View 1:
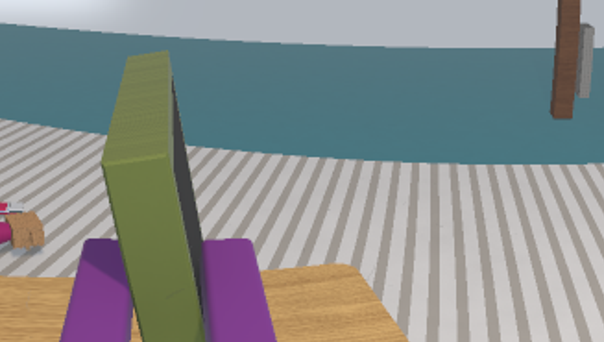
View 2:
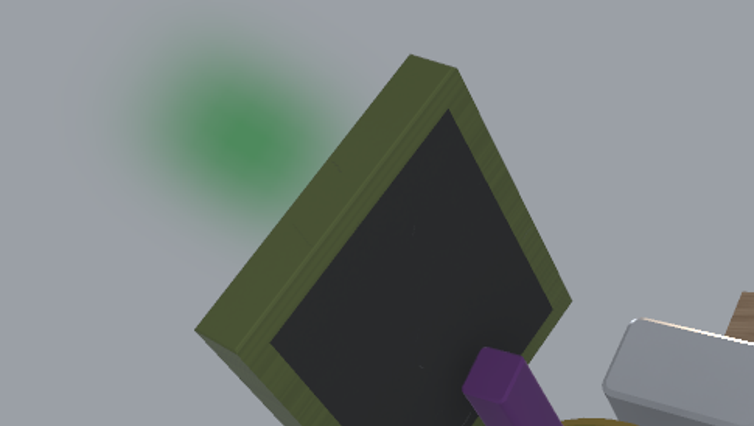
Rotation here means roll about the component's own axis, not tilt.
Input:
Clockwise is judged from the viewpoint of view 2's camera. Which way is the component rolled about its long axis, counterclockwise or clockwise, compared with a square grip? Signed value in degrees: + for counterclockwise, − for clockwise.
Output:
-10

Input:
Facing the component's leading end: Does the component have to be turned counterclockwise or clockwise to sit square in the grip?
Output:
counterclockwise
